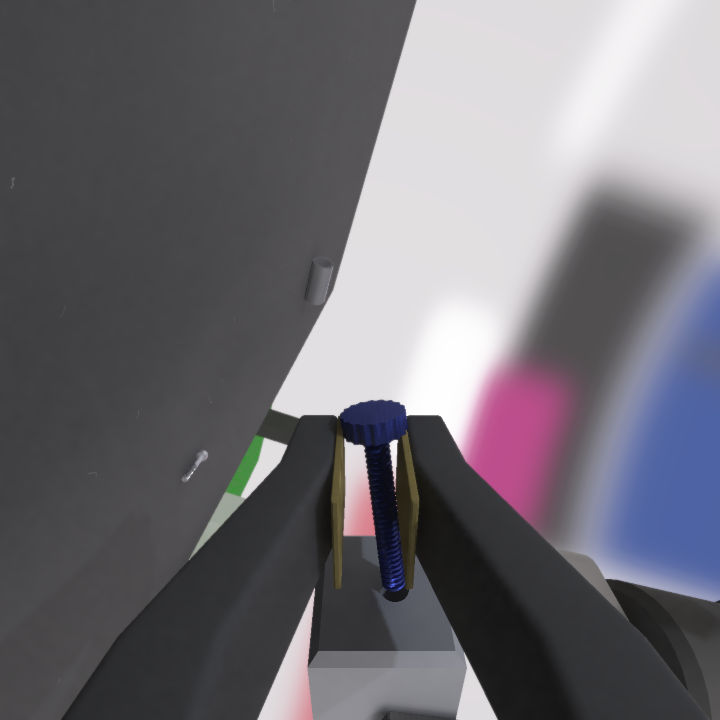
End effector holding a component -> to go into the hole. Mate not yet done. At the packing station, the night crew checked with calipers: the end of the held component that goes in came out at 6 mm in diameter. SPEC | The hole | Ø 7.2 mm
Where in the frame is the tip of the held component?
(393, 583)
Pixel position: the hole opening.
(394, 587)
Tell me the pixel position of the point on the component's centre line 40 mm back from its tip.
(374, 430)
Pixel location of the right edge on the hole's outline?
(409, 589)
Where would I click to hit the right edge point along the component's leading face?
(405, 582)
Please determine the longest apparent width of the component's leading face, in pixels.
24 px
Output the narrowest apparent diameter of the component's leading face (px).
18 px
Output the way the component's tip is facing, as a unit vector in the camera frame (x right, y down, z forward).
[0.12, 0.96, 0.25]
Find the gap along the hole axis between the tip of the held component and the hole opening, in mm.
1.6 mm
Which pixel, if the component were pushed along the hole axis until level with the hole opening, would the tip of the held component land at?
(393, 587)
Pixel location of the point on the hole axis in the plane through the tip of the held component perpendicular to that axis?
(394, 583)
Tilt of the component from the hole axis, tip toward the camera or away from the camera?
Toward
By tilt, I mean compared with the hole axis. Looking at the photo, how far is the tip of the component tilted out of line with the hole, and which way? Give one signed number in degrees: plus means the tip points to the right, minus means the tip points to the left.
9°
